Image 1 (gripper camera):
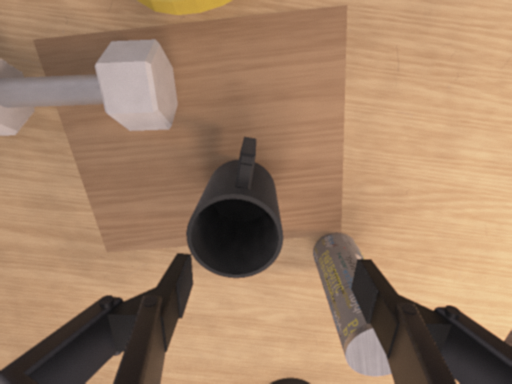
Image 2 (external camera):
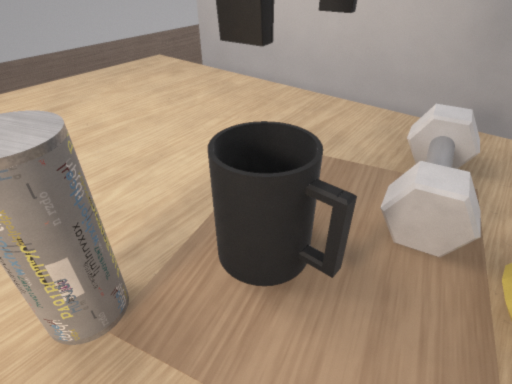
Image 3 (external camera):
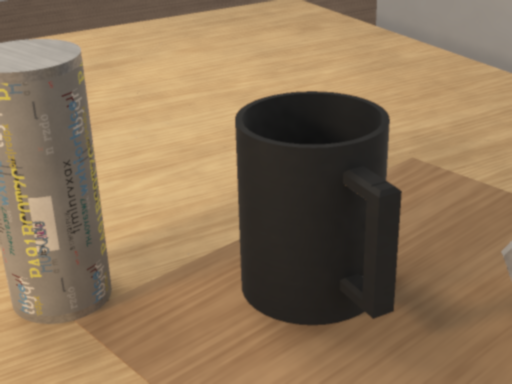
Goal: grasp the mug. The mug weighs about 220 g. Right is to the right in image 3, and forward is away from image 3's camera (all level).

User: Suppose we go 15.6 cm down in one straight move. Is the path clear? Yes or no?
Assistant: No
